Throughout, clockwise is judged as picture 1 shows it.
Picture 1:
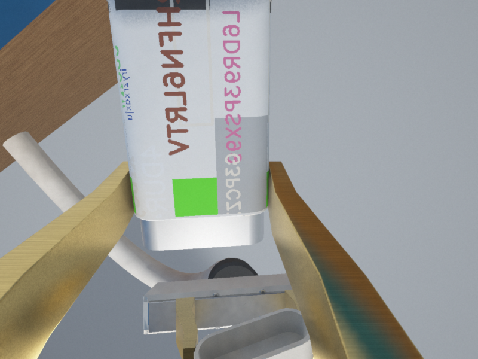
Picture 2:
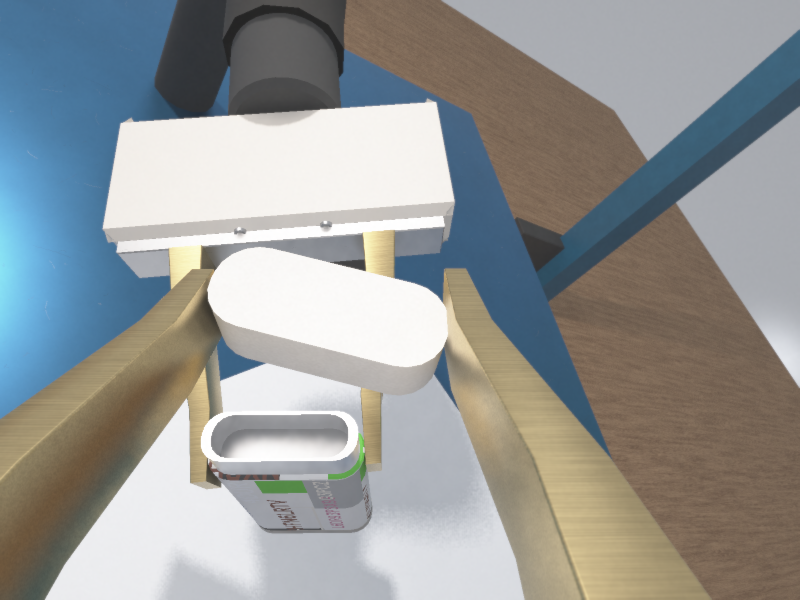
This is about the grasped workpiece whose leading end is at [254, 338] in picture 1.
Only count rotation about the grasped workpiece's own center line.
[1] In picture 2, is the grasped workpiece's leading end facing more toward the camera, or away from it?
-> away
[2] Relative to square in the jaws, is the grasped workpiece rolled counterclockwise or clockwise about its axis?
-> counterclockwise
